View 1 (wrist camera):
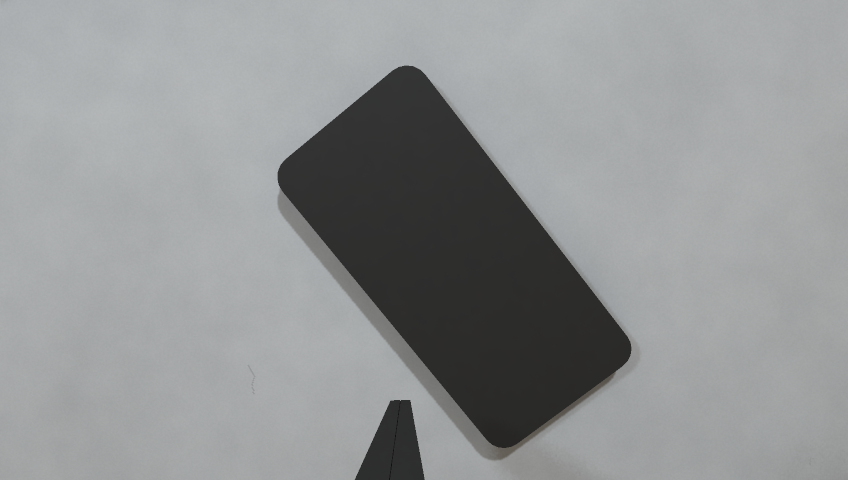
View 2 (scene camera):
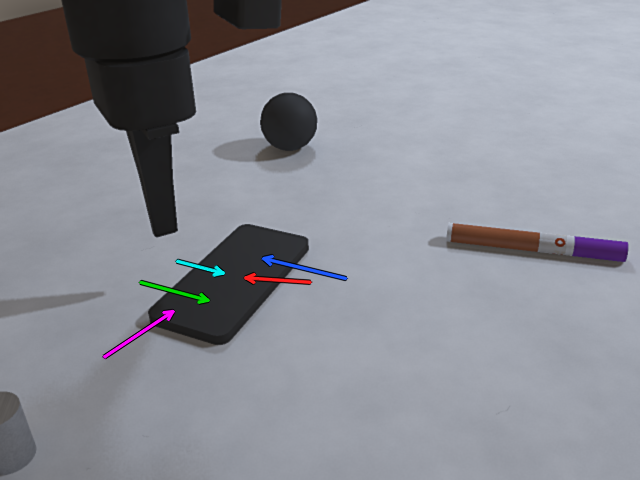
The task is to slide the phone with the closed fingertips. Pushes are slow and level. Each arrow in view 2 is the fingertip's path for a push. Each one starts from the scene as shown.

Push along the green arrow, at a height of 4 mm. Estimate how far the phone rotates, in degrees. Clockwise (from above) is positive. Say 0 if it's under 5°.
-23

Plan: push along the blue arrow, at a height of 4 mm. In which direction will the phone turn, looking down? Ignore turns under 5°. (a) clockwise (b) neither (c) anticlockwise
c

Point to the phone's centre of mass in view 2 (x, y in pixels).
[234, 277]
